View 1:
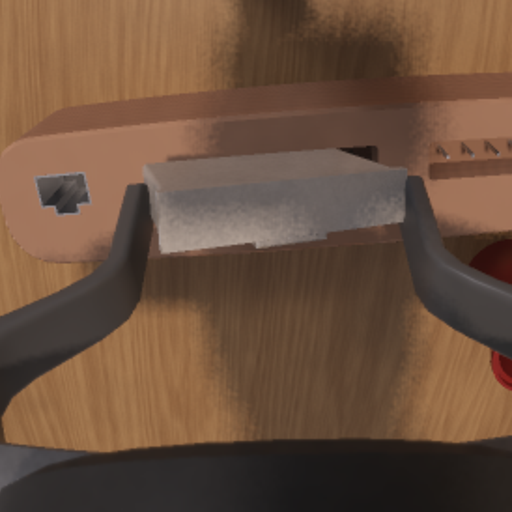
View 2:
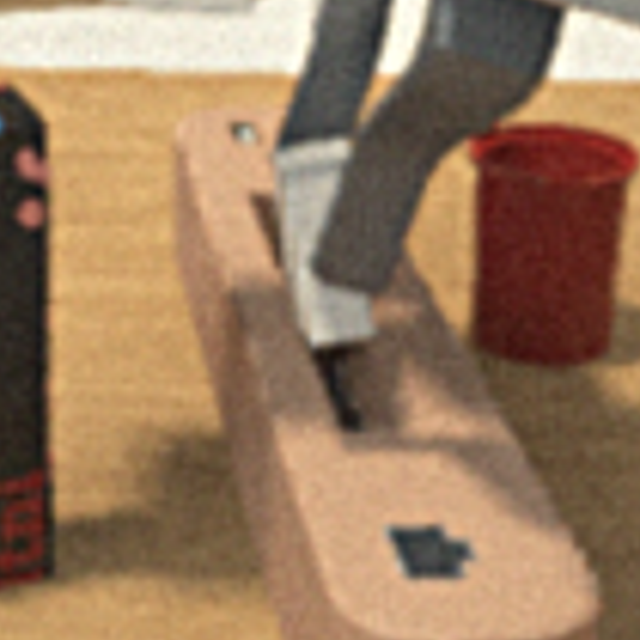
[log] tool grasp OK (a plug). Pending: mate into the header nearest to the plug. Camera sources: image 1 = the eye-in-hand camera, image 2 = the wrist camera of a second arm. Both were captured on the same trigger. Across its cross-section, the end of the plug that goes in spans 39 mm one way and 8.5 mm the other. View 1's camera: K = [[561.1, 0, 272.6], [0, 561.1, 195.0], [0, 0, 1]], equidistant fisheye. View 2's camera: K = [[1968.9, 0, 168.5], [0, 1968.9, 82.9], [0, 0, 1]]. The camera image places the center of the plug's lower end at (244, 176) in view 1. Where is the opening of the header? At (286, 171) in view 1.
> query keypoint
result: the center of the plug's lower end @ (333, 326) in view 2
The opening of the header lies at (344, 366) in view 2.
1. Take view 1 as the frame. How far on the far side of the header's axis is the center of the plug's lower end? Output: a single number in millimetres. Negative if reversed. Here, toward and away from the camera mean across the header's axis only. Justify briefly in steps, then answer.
View 1: leading end at (244, 176), header at (286, 171)
View 2: leading end at (333, 326), header at (344, 366)
Let g be the gap along the axis, d the offset away from view 1's camera, and s the offset to the right in view 1
s ≈ -8.2 mm
In view 1 it looks 0.7 mm out along the axis: 0.36 g + 0.93 d + 0.09 s = 0.7
In view 2 it looks 5.3 mm out along the axis: 0.9 g + 0.03 d + 0.44 s = 5.3
Solving: g = 10.0 mm, d = -2.3 mm
=> -2.3

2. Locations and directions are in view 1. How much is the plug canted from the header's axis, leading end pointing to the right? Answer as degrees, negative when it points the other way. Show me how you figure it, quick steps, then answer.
Leading end at (244, 176)
20 mm back along its center line: (280, 200)
If it were straight, that would be at (237, 223)
The difference has a component of 41.6 px to the right
At about 6.27 px/mm, that's 41.6 / 6.27 = 6.6 mm
Its rear end leans asin(6.6 / 20) = 19° that way, so its leading end points to the left
=> -19

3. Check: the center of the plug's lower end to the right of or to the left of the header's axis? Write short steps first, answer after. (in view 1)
Leading end at (244, 176), header at (286, 171)
Gap along the axis ≈ 10.0 mm
Pushed straight in, it lands at (247, 159)
Its miss has a component of 39.1 px to the left
Scale that way ≈ 4.77 px/mm
Offset = 39.1 / 4.77 = 8.2 mm
=> Left

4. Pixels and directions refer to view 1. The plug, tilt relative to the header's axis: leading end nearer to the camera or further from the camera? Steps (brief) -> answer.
Leading end at (244, 176)
20 mm back along its center line: (280, 200)
If it were straight, that would be at (237, 223)
The difference has a component of 21.1 px nearer to the camera
At about 5.67 px/mm, that's 21.1 / 5.67 = 3.7 mm
Its rear end leans asin(3.7 / 20) = 11° that way, so its leading end points further from the camera
=> Further

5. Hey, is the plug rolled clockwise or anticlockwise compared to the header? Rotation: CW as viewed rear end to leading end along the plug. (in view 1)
Clockwise

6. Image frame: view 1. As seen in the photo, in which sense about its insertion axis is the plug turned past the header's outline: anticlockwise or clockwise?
clockwise

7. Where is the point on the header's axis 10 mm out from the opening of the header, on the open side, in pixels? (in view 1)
(286, 190)

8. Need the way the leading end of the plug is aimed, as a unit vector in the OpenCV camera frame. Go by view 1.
[-0.33, -0.22, 0.92]

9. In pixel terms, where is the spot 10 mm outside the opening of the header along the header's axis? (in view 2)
(347, 302)

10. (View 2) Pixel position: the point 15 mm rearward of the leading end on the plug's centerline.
(315, 220)

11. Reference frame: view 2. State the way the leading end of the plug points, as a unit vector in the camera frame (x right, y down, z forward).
[0.16, 0.99, -0.03]

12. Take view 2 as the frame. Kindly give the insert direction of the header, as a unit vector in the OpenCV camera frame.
[-0.01, 0.95, 0.31]

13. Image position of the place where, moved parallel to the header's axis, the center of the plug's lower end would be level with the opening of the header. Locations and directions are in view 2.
(330, 391)
